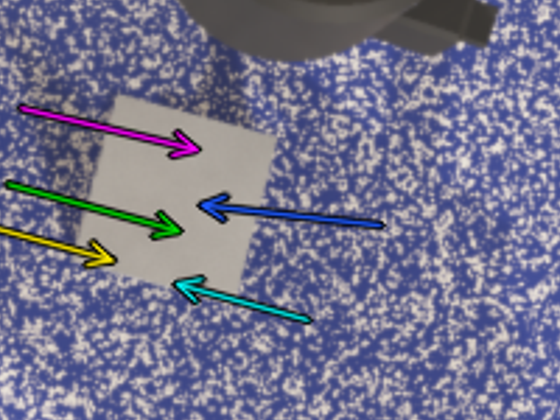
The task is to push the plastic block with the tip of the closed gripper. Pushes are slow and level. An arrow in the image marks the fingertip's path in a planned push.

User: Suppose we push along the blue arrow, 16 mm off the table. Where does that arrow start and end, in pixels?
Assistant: From [380, 225] to [202, 205]

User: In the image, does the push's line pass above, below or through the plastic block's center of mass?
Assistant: Through it

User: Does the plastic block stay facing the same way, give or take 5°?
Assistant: Yes.
